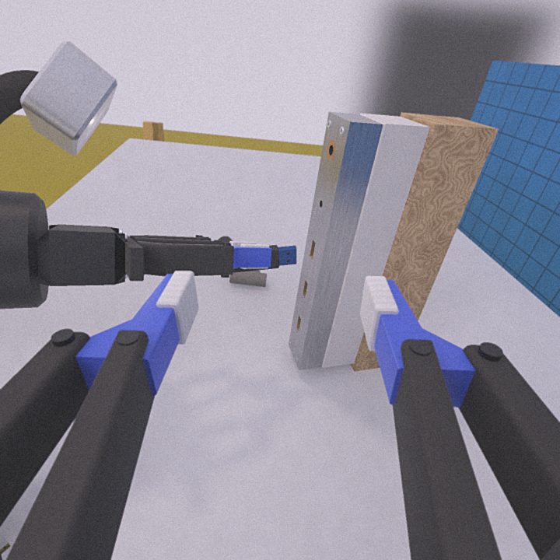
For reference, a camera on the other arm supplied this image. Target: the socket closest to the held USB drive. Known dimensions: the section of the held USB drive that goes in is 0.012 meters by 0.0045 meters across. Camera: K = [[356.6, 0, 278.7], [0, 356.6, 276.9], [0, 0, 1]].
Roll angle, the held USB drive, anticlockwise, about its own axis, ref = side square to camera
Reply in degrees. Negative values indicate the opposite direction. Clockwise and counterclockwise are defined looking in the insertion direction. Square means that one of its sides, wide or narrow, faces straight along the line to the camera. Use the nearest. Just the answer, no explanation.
-31.6

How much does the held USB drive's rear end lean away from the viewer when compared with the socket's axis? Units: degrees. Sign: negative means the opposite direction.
+11.4

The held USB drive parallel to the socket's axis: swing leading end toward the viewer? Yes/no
No

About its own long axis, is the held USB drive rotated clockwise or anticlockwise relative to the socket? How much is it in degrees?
0.2° clockwise

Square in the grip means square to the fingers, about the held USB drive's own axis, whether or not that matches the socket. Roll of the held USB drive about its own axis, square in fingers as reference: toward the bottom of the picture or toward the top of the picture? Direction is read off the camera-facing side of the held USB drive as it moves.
Down

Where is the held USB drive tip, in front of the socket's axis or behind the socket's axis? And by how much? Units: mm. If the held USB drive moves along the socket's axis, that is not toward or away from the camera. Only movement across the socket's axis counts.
1.6 mm behind
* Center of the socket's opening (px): (312, 249)
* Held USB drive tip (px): (296, 254)
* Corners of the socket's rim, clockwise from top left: (312, 239), (315, 243), (312, 259), (309, 255)
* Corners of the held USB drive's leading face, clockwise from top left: (295, 245), (296, 248), (296, 264), (295, 260)
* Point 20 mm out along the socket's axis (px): (283, 250)
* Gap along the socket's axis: 10.9 mm
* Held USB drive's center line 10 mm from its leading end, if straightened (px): (281, 255)
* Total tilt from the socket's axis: 11.8°
